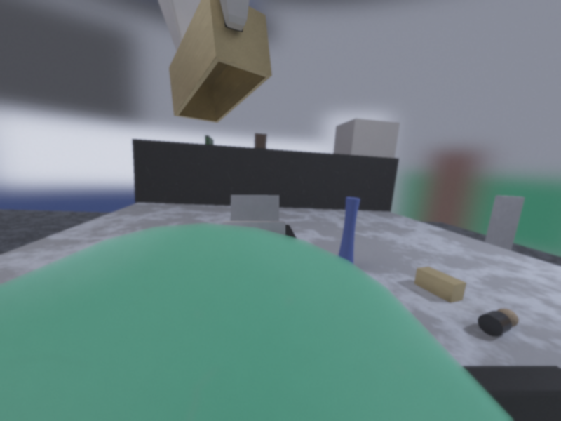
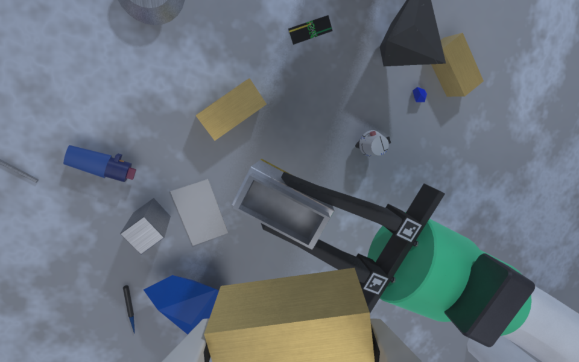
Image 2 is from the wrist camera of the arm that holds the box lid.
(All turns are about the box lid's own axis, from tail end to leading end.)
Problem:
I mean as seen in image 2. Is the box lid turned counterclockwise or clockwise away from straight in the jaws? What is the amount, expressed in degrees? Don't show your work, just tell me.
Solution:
Counterclockwise, 9.0°
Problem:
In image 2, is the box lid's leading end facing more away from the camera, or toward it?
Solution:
Away
